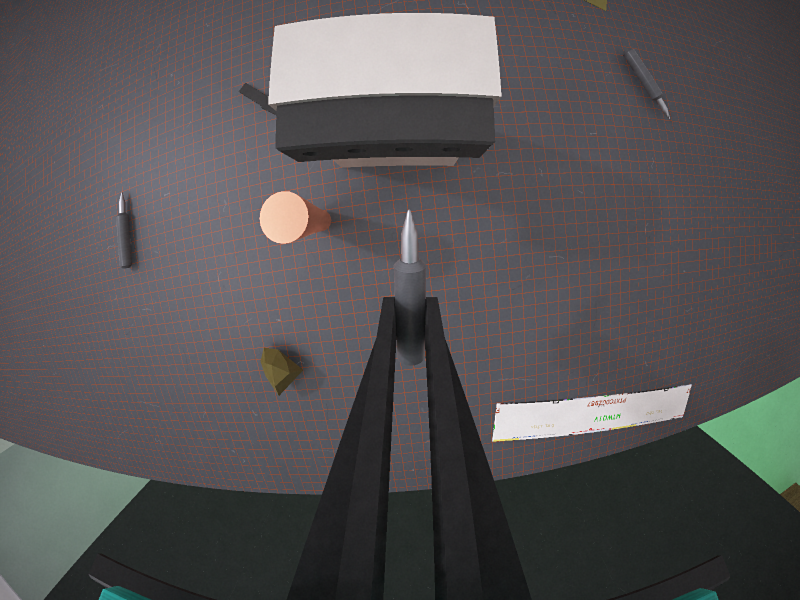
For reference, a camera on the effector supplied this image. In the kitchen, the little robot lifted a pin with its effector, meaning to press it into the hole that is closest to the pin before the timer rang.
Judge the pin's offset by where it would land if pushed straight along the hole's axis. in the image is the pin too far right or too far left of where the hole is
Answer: too far right
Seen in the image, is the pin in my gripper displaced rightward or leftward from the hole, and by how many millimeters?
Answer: Rightward, 1.3 mm
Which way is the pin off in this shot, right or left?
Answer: It's off to the right.
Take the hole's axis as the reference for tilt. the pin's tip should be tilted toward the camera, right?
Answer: no
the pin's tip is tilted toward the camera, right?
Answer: yes
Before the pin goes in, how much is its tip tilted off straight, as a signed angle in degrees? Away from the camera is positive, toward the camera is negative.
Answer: -20°
